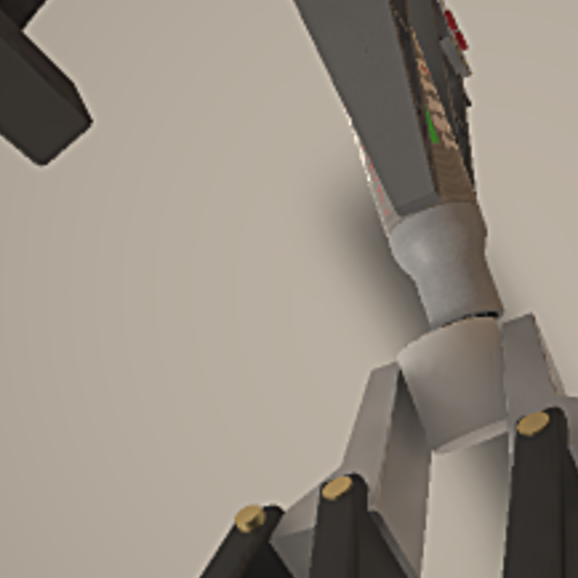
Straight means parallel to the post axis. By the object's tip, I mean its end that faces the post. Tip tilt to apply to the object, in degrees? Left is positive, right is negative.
-2°
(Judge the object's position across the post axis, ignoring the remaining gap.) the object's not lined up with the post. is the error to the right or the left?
to the left
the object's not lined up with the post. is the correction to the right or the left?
to the right
